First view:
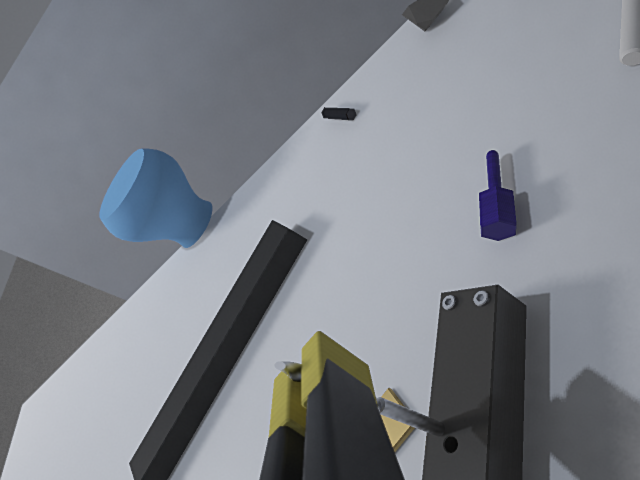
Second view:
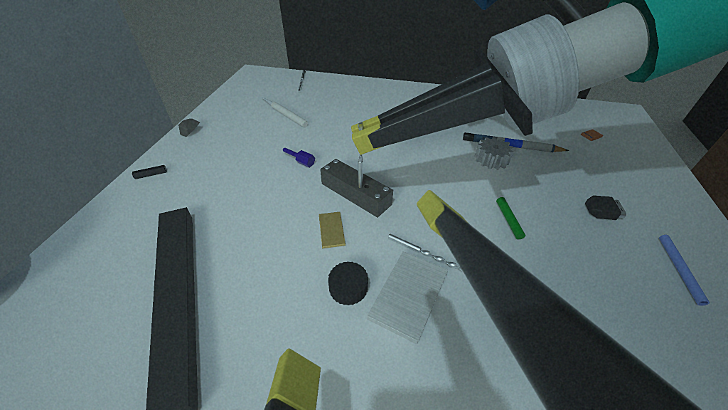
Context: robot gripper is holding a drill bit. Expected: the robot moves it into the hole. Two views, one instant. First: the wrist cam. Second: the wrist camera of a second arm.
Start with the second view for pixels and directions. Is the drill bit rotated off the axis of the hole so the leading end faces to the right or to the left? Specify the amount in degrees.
0°

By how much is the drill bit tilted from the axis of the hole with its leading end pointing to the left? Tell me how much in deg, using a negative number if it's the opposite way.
0

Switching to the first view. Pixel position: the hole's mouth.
(450, 444)

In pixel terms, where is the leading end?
(439, 429)

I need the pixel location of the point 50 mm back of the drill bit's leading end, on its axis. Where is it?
(340, 389)

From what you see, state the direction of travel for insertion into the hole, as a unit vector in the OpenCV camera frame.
[0.71, 0.43, 0.56]

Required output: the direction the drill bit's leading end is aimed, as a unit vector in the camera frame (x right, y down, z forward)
[0.71, 0.43, 0.56]

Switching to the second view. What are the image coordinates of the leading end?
(360, 186)

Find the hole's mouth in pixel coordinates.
(366, 186)

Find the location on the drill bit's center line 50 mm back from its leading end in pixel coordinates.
(360, 145)

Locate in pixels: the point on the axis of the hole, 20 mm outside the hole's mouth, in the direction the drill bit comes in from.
(367, 171)

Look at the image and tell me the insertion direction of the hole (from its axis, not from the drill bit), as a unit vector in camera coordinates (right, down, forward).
[-0.01, 0.71, 0.71]

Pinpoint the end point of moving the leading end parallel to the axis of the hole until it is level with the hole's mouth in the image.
(360, 186)

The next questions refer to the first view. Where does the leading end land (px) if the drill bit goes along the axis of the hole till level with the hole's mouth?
(439, 429)

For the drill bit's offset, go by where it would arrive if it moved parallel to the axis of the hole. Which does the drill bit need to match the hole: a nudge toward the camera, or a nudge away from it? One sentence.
It needs a nudge toward the camera.

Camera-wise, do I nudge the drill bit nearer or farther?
nearer
